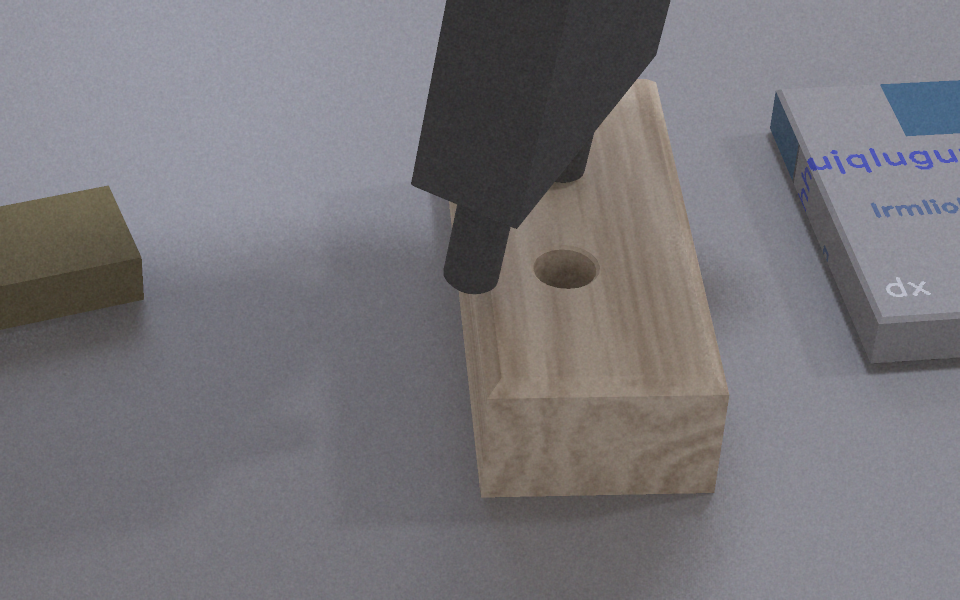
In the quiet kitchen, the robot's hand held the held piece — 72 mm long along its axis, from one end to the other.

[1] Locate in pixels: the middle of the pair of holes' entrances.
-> (553, 198)
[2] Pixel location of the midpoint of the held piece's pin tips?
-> (515, 223)
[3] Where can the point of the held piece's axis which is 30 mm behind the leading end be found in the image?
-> (563, 14)
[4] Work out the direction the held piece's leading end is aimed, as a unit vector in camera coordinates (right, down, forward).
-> [-0.17, 0.76, 0.62]
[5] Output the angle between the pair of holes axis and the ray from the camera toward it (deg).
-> 53 deg
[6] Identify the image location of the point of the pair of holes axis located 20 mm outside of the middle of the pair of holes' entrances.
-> (565, 63)
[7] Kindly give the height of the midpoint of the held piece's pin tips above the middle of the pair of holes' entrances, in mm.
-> 1 mm
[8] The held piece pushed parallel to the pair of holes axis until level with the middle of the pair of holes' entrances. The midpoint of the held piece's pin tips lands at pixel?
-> (514, 231)
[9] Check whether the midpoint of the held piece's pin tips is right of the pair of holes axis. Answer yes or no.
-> No
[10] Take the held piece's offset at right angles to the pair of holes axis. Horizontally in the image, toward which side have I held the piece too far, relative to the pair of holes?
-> The left.
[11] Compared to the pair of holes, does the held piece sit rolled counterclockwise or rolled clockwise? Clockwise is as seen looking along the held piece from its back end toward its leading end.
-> Clockwise
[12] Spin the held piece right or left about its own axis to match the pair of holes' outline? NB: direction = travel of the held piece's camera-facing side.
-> Right
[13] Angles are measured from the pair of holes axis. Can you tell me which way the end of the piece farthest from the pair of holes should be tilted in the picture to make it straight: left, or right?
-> Left
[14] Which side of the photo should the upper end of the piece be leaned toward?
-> The left.
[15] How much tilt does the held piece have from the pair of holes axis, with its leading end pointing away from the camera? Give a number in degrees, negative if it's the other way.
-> -1
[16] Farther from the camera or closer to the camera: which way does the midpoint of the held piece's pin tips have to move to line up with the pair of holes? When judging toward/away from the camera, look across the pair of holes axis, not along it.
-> Farther
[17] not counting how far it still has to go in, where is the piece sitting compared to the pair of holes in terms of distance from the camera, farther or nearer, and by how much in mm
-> nearer, 7 mm
